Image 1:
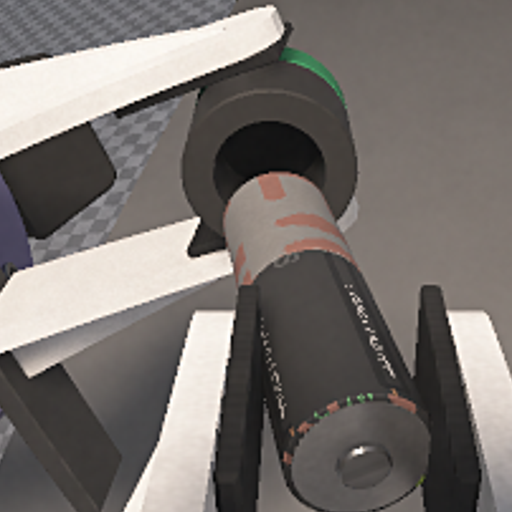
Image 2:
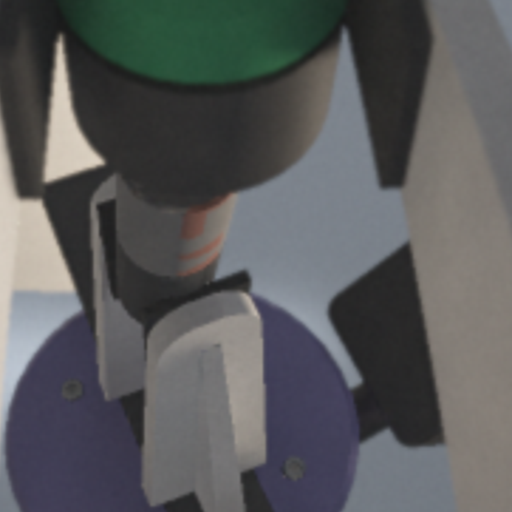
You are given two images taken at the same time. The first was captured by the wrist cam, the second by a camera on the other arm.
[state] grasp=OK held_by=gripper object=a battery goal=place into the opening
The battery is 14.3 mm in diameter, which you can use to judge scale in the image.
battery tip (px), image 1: (276, 220)
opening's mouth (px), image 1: (269, 173)
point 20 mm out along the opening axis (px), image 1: (268, 234)
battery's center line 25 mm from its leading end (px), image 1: (310, 315)
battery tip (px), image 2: (181, 151)
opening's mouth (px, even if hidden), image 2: (200, 85)
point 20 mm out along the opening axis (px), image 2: (198, 189)
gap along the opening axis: 12 mm
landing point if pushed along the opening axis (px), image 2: (180, 84)
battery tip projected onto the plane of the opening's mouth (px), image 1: (276, 184)
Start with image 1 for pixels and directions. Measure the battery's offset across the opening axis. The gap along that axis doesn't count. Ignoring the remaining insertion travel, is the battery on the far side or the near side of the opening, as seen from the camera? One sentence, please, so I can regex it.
It is on the far side.
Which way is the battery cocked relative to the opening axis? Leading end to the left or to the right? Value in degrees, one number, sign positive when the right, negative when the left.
-9
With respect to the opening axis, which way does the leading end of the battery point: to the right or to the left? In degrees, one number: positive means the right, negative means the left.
-9
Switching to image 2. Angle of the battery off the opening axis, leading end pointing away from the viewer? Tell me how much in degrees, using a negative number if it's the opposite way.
-8
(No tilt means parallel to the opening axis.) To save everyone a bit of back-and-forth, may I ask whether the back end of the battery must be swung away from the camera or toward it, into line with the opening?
Toward
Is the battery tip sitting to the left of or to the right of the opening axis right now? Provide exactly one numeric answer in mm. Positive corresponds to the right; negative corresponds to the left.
-2
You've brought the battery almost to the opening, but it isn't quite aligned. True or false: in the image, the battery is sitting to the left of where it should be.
True
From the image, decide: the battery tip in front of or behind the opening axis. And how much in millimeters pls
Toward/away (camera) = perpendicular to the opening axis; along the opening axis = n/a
0 mm
